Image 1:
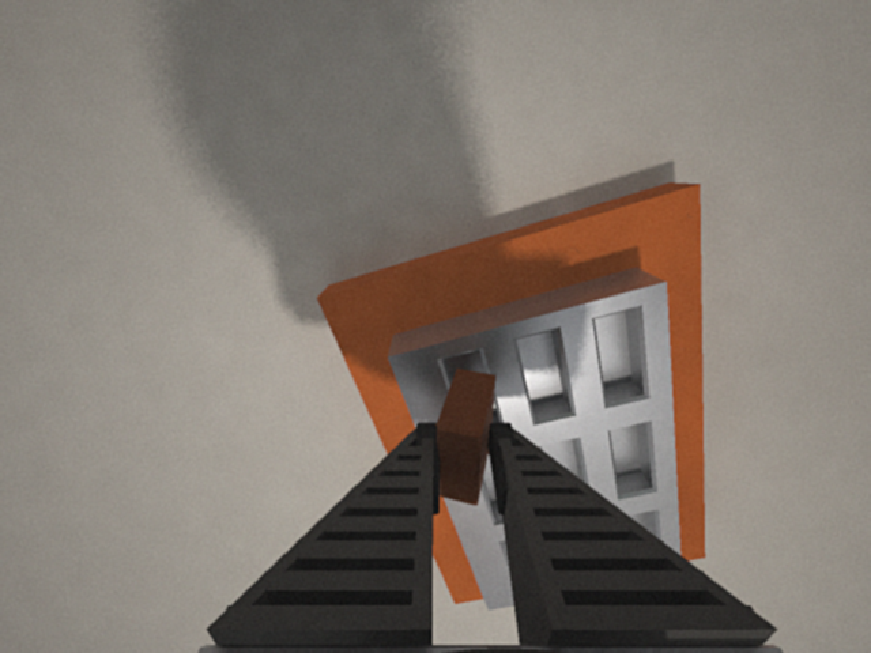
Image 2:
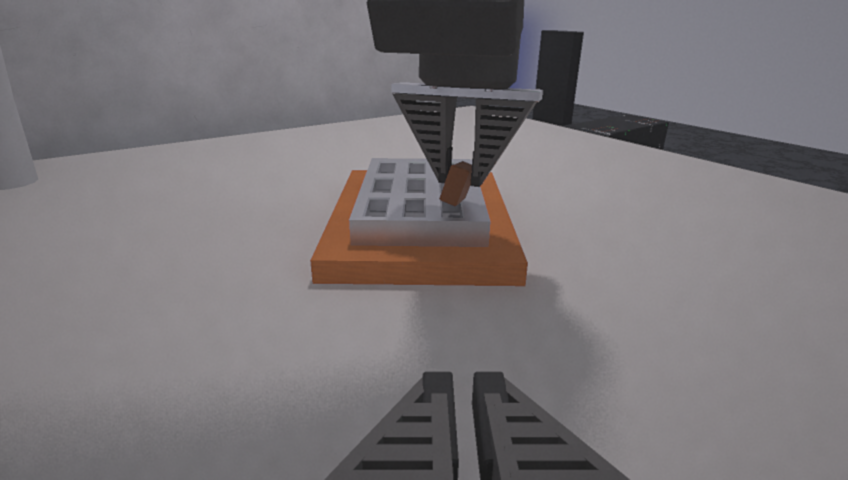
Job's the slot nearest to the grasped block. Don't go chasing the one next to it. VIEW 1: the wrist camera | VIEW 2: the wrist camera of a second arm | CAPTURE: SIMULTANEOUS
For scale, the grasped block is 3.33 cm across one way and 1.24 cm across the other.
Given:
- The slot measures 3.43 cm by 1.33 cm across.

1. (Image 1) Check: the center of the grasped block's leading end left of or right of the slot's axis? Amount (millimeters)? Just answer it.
0.0 mm
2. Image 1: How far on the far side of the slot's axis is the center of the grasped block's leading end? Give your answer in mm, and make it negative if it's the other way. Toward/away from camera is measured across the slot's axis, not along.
0.0
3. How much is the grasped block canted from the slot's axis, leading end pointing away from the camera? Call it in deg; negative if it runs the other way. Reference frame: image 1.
-8
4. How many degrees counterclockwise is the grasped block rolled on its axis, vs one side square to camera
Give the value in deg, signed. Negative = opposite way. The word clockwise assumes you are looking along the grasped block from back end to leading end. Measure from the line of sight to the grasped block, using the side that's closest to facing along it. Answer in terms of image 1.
9
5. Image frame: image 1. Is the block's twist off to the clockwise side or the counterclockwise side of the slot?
clockwise
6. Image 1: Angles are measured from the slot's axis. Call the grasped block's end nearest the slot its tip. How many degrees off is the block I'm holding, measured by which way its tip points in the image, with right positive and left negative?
18°
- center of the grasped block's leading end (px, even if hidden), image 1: (475, 407)
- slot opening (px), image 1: (473, 397)
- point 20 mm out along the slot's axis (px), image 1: (479, 435)
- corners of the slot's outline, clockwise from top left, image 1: (441, 361), (480, 351), (502, 430), (467, 438)
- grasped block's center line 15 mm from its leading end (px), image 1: (465, 442)
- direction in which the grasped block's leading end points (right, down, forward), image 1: [0.28, -0.54, 0.79]
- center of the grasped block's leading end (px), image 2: (452, 199)
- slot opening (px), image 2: (452, 207)
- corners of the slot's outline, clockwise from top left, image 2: (441, 198), (460, 199), (463, 217), (443, 216)
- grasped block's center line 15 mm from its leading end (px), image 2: (460, 179)
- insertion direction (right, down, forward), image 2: [-0.01, 0.91, 0.42]
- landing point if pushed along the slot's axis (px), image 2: (452, 207)
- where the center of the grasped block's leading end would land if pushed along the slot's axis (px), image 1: (473, 397)
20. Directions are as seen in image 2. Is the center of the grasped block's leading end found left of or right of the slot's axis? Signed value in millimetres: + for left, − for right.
0.0
